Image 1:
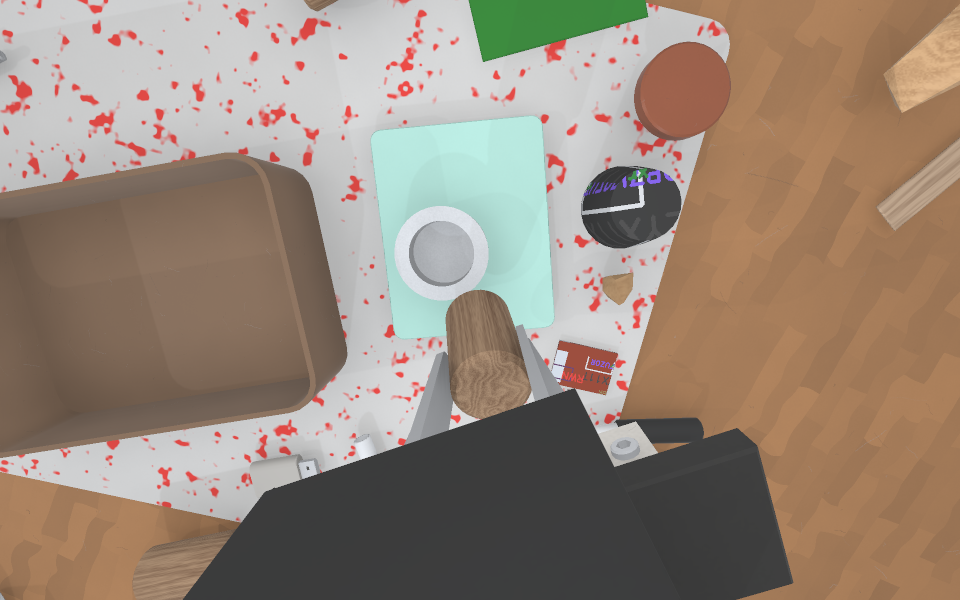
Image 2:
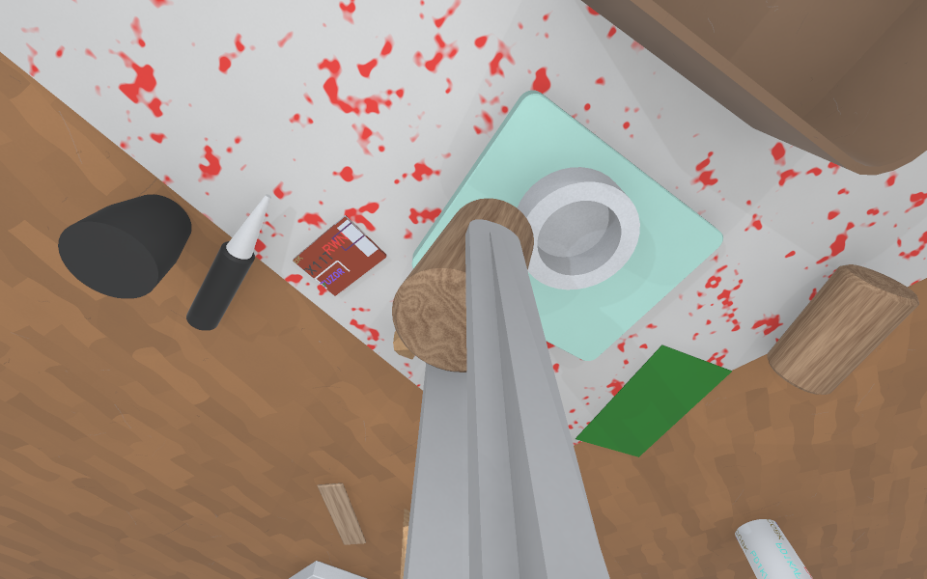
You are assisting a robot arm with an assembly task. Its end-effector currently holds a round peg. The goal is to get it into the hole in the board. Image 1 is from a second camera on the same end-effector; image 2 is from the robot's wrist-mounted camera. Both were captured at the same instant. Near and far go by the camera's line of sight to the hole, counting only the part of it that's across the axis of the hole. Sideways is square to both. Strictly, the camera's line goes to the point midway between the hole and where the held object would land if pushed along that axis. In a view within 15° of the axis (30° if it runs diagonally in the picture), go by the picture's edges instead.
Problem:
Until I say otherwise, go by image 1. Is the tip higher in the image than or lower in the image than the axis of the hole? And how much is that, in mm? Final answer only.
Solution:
lower, 28.9 mm
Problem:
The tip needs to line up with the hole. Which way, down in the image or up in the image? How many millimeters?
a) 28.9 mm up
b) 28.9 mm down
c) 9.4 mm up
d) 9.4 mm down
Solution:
a
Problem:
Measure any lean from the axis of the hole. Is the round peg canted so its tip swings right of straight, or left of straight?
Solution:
Left
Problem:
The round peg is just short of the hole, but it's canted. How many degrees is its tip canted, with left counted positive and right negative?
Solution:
+6°
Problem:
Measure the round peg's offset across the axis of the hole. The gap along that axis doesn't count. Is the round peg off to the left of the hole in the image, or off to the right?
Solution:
It's off to the right.
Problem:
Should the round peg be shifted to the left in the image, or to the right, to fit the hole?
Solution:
It should be shifted to the left.
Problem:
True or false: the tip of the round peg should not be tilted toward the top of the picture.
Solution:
True
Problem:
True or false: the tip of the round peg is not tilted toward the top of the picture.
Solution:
False
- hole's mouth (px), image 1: [441, 254]
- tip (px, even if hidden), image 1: [477, 317]
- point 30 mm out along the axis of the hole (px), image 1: [434, 258]
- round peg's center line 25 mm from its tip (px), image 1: [483, 344]
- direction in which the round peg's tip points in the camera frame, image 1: [-0.10, -0.42, 0.90]
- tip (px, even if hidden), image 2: [491, 238]
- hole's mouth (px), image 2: [579, 240]
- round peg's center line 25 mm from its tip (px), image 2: [475, 270]
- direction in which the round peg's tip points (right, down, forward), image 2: [0.24, -0.48, 0.84]
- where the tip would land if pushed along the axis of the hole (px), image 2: [489, 229]
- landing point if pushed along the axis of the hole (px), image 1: [477, 314]
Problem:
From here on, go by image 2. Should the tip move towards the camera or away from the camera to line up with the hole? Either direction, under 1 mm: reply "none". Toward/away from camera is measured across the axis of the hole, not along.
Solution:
away
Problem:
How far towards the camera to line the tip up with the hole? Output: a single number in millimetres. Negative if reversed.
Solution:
-17.5
